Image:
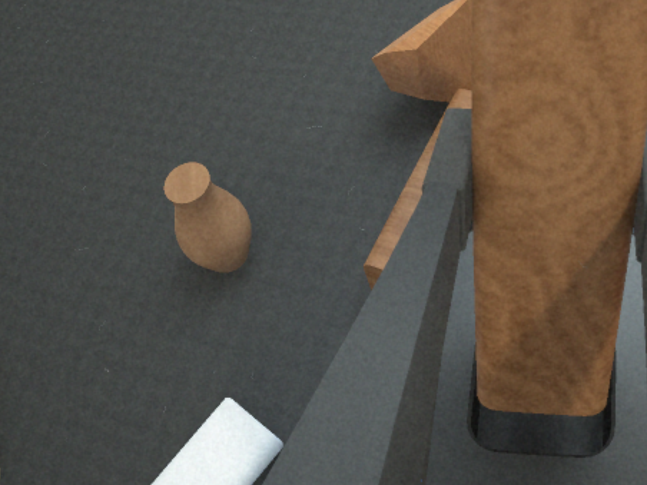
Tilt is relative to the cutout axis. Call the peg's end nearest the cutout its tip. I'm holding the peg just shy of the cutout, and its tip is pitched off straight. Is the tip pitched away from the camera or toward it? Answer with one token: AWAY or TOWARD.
TOWARD
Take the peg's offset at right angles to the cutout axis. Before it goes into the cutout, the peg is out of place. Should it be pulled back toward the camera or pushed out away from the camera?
Pulled back
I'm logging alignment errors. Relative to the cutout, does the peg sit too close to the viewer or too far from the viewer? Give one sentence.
It sits too far from the viewer.
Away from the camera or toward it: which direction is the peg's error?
Away from the camera.
